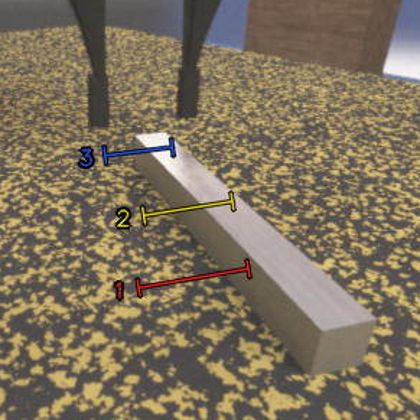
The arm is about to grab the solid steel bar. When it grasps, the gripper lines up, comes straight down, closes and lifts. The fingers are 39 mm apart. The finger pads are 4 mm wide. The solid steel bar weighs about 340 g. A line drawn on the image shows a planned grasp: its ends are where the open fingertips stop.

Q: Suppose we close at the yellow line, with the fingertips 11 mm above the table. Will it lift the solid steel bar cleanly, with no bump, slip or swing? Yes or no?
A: Yes
